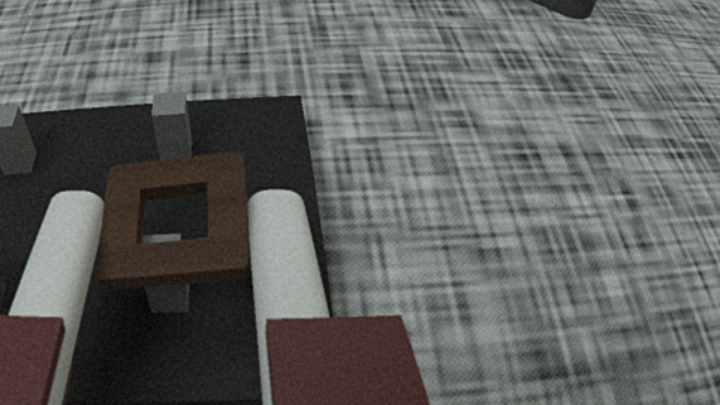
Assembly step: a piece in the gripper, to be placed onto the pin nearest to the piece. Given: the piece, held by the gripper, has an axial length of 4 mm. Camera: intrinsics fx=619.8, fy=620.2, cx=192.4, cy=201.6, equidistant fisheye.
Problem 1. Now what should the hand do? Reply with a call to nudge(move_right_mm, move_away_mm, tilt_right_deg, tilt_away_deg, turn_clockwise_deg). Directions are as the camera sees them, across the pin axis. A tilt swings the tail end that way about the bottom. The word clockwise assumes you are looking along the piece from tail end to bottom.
nudge(-4.7, -4.4, 5, -1, 0)
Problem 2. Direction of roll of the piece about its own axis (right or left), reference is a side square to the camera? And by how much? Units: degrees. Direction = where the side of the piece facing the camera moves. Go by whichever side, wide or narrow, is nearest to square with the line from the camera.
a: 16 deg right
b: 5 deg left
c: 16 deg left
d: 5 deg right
c
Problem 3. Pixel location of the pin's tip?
(160, 250)
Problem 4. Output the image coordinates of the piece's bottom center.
(176, 224)
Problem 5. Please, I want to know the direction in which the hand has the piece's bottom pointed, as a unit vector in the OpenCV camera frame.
[0.18, 0.63, 0.76]
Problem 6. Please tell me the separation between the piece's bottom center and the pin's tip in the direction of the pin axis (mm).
2.5
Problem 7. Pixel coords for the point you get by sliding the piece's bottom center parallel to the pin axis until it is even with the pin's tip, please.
(177, 231)
